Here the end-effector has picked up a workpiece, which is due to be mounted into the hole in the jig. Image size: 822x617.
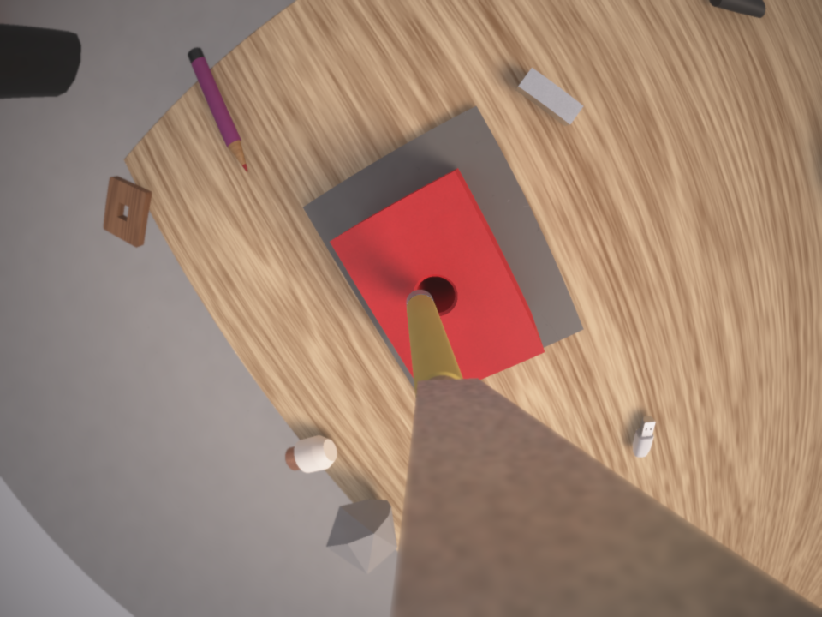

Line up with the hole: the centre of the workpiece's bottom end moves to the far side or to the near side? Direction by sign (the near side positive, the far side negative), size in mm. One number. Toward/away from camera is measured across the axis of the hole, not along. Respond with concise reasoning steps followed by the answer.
Leading end at [419, 302], hole at [435, 295]
Gap along the axis ≈ 7.5 mm
Pushed straight in, it lands at [421, 296]
Its miss has a component of 4.2 px to the far side
Scale that way ≈ 2.24 px/mm
Offset = 4.2 / 2.24 = 1.9 mm
Answer: 1.9
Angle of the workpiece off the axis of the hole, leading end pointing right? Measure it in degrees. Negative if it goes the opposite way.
-8
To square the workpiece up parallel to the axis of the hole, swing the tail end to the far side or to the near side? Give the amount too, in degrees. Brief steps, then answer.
Leading end at [419, 302]
50 mm back along its center line: [429, 344]
If it were straight, that would be at [398, 362]
The difference has a component of 24.5 px to the near side
At about 3.05 px/mm, that's 24.5 / 3.05 = 8.0 mm
Its tail end leans asin(8.0 / 50) = 9° that way, so its leading end points to the far side
Answer: 9° to the far side
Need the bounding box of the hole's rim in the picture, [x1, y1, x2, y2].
[416, 277, 454, 314]
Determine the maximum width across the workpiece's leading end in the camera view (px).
22
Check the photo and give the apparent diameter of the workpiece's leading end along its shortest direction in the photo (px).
21
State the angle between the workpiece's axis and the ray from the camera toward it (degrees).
14
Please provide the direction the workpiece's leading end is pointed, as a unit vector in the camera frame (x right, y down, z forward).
[-0.03, -0.26, 0.97]
